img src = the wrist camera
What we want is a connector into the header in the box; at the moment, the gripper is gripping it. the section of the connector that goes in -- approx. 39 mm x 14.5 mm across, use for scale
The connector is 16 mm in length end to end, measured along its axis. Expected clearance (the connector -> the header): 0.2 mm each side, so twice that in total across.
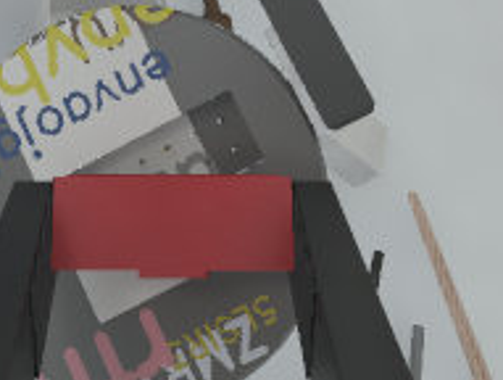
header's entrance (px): (157, 171)
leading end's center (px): (172, 214)
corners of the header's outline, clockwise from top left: (51, 182), (229, 89), (265, 160), (84, 254)
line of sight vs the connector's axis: 5°
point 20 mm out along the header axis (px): (138, 185)

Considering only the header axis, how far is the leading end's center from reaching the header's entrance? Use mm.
Hard to tell when looking along the axis: roughly 0 to 7 mm. A look from the side would help.
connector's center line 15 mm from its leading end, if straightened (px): (160, 229)
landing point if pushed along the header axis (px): (176, 210)

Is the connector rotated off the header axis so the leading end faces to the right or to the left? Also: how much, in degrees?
left, 8°

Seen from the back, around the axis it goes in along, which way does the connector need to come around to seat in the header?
Counterclockwise

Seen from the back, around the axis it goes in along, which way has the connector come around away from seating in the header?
Clockwise

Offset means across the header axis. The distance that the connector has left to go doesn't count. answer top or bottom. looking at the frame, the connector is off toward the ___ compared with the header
bottom

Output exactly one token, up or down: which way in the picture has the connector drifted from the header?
down
